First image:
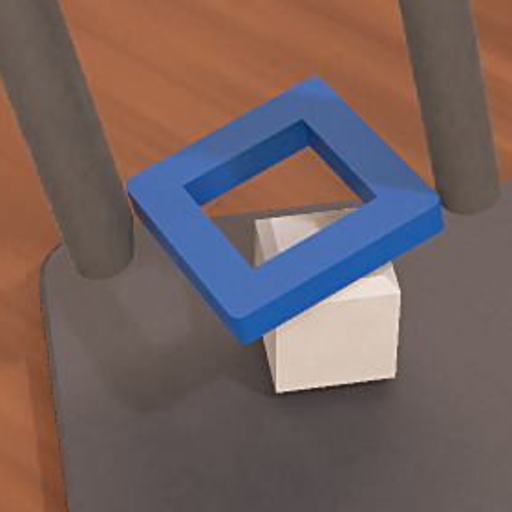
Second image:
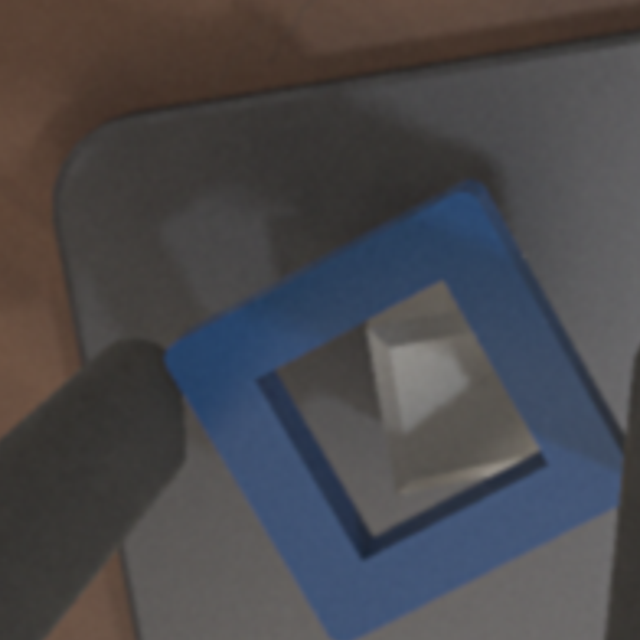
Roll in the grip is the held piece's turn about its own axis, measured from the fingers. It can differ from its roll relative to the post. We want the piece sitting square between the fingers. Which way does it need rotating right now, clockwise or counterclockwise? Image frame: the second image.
It needs rotating clockwise, by 27°.
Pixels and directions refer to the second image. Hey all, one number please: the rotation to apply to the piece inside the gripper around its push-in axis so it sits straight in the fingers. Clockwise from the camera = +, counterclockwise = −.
27°
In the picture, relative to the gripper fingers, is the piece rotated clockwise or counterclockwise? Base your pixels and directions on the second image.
It's rotated counterclockwise.
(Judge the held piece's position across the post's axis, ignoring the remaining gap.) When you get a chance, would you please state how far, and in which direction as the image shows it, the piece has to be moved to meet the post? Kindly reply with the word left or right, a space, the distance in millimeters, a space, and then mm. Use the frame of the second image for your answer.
right 5 mm
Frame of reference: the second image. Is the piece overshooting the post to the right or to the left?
left
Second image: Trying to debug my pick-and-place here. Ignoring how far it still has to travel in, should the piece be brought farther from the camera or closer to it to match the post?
Farther
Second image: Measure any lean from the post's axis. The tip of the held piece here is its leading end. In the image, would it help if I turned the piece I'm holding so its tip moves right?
No
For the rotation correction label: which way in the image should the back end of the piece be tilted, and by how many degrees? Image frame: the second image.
Right, 11°
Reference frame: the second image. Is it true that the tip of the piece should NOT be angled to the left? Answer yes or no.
no
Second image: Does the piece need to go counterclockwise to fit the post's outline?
No
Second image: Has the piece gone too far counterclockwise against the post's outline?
Yes
